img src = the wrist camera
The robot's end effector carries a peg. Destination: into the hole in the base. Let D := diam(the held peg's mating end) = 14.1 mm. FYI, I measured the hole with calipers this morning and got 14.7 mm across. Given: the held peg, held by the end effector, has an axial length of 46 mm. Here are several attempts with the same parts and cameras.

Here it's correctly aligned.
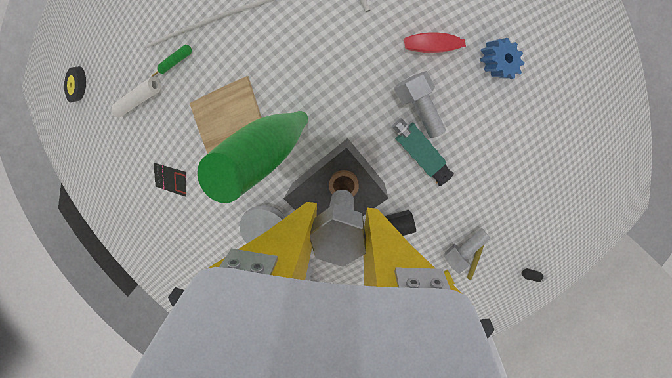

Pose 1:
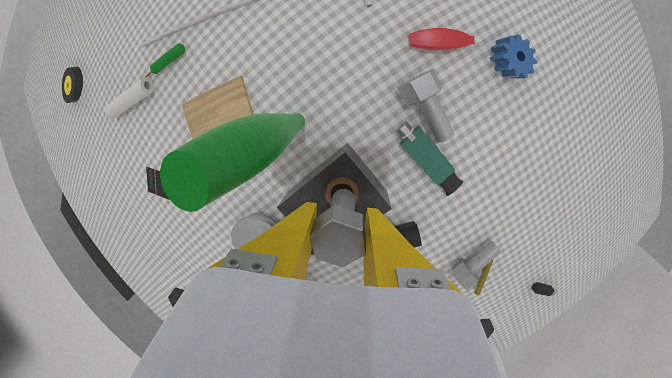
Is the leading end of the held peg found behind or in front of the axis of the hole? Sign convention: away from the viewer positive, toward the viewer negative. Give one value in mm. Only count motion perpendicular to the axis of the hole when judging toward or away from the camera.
0.8
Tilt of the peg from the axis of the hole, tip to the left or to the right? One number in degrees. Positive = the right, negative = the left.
-0.6
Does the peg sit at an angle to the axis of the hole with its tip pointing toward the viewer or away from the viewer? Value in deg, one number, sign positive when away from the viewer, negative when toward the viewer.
-3.6
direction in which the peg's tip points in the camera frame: [0.09, -0.43, 0.90]

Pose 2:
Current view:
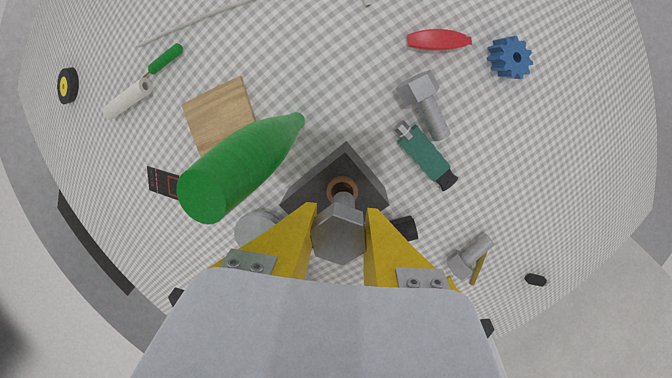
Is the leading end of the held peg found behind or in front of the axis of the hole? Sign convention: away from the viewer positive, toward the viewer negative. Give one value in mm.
1.0
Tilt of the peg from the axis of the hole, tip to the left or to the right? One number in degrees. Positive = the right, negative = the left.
1.2
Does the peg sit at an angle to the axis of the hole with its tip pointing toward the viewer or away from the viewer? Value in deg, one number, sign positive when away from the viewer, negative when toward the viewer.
4.1
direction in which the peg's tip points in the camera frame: [0.08, -0.35, 0.93]

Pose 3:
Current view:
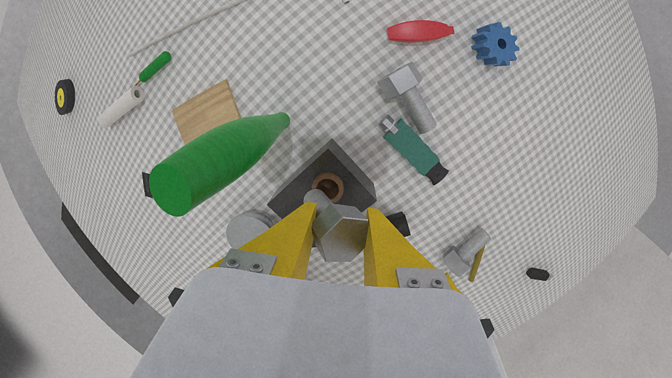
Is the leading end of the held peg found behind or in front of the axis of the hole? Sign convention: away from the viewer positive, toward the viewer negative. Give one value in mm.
2.9
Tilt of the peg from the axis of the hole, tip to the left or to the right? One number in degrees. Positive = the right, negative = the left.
-26.6
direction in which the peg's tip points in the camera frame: [-0.40, -0.39, 0.83]

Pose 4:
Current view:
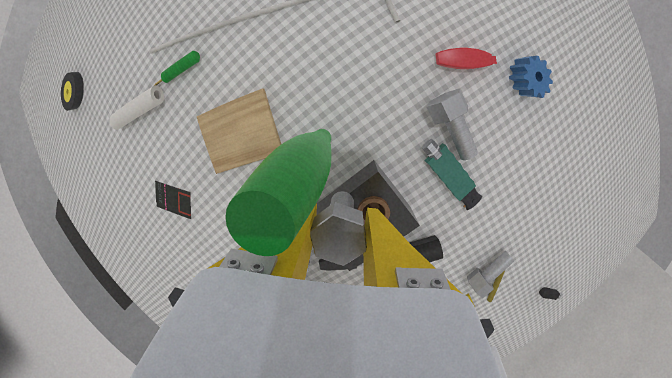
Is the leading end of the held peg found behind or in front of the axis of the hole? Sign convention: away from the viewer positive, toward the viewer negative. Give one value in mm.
-9.3
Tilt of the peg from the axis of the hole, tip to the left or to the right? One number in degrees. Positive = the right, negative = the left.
0.0
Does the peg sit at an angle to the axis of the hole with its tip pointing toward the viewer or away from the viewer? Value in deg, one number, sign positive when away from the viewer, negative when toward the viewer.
0.0
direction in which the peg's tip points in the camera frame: [0.06, -0.35, 0.94]

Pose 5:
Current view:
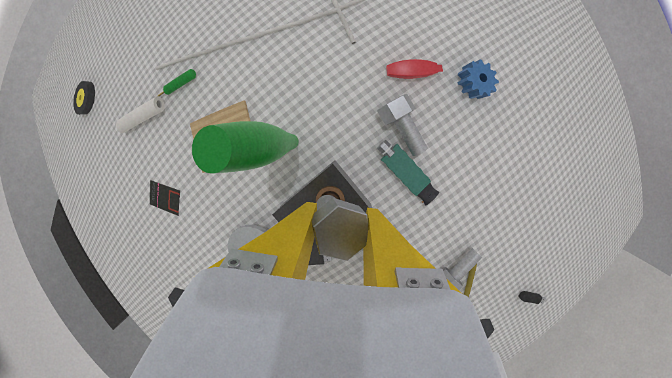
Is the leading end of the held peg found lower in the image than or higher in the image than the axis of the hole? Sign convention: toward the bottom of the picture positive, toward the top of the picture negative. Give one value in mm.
-3.3
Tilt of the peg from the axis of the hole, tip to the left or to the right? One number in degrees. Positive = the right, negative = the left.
-13.8
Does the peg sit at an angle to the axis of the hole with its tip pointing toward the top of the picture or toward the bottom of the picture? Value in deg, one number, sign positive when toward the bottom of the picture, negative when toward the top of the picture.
-1.5
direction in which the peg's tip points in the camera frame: [-0.19, -0.22, 0.96]

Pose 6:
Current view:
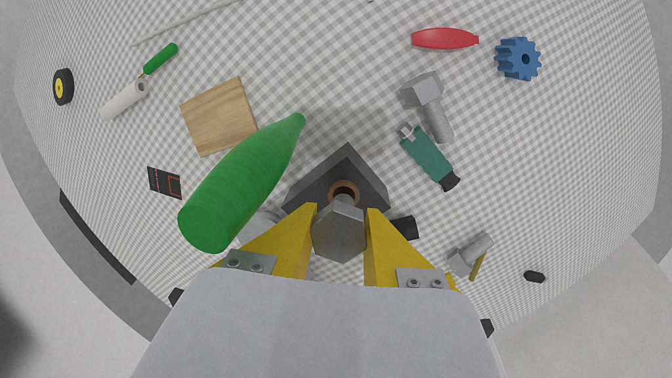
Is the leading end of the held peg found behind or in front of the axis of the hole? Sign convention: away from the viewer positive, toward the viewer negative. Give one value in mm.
0.0
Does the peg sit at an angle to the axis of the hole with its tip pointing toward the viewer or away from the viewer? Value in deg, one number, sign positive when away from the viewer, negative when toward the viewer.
11.9
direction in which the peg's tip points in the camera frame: [0.07, -0.28, 0.96]

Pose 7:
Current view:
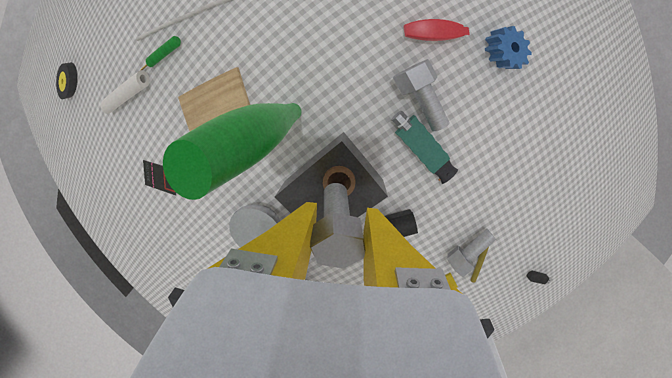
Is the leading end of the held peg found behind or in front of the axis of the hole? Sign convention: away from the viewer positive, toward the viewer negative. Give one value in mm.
2.0
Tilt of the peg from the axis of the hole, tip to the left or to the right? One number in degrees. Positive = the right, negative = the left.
-7.8
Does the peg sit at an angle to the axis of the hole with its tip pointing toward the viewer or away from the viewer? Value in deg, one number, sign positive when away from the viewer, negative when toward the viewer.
-12.8
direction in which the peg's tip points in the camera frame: [-0.04, -0.61, 0.79]
